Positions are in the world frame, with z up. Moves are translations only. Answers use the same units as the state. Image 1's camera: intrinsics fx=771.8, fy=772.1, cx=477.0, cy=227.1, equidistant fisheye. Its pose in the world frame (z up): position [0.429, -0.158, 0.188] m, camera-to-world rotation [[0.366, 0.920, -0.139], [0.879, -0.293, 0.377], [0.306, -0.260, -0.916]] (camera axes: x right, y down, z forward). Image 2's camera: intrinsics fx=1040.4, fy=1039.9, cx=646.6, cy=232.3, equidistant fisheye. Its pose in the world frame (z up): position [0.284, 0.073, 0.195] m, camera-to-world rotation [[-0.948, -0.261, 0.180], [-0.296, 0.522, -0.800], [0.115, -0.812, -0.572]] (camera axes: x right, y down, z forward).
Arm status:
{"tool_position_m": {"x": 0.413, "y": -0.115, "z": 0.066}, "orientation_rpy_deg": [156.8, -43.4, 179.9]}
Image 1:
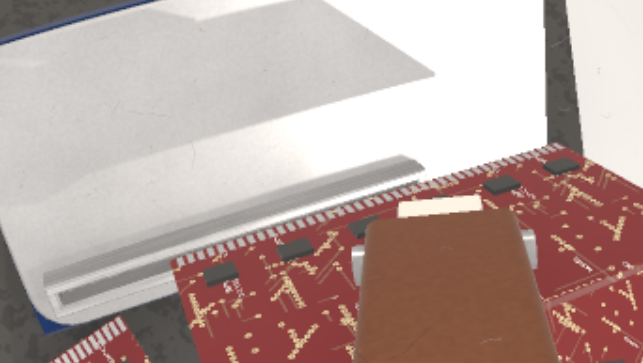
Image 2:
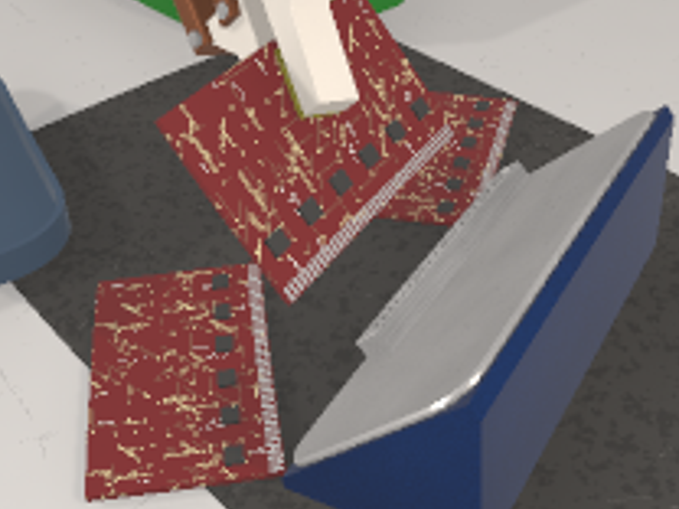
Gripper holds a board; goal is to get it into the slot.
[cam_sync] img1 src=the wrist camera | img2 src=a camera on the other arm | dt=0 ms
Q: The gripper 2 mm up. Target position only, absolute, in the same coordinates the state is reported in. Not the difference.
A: {"x": 0.413, "y": -0.115, "z": 0.068}
